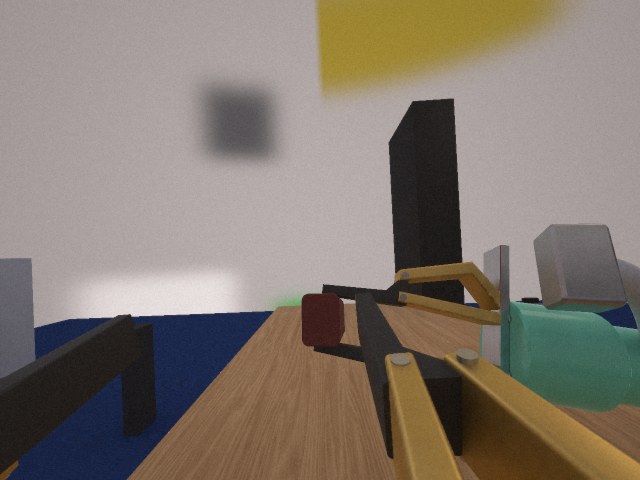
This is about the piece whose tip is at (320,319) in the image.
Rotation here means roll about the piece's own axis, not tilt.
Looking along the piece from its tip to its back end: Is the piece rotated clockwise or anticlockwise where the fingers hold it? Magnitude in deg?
anticlockwise, 10 deg
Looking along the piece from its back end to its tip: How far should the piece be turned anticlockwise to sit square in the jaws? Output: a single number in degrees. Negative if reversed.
10
